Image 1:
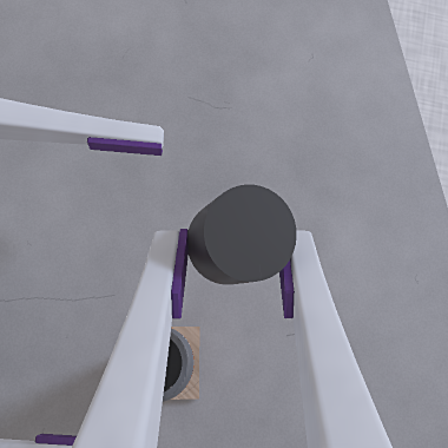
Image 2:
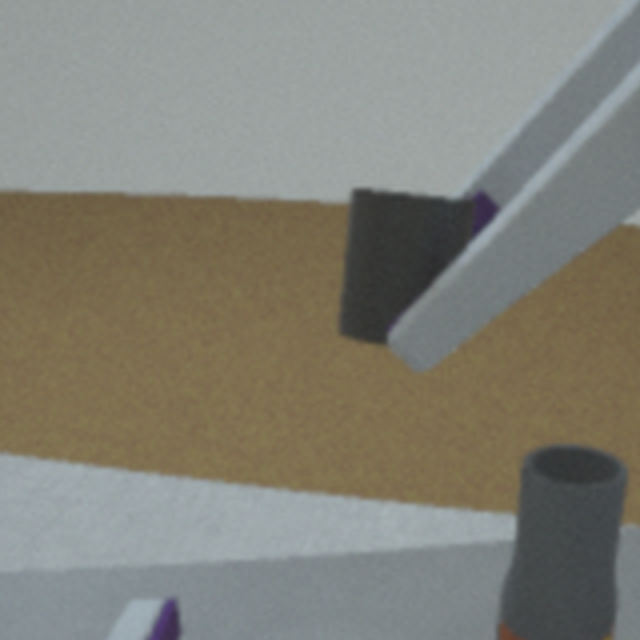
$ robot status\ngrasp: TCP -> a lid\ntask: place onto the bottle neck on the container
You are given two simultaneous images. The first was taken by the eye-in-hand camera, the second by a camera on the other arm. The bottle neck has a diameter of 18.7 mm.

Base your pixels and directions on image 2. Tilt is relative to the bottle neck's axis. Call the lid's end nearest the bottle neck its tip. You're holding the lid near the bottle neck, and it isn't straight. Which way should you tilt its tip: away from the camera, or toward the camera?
away

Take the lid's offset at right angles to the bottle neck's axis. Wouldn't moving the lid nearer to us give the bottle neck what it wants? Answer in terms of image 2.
Yes

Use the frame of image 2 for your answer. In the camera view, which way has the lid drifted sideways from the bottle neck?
To the left
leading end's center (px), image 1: (227, 241)
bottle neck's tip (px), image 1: (153, 364)
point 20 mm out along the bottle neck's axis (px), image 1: (149, 364)
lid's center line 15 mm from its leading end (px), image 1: (239, 236)
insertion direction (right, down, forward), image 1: [-0.07, 0.38, 0.92]
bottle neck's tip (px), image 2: (575, 465)
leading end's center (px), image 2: (398, 338)
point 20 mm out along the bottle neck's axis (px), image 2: (587, 355)
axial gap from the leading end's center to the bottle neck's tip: 16.1 mm
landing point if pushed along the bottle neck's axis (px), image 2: (395, 420)
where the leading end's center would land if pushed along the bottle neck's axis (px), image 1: (224, 251)
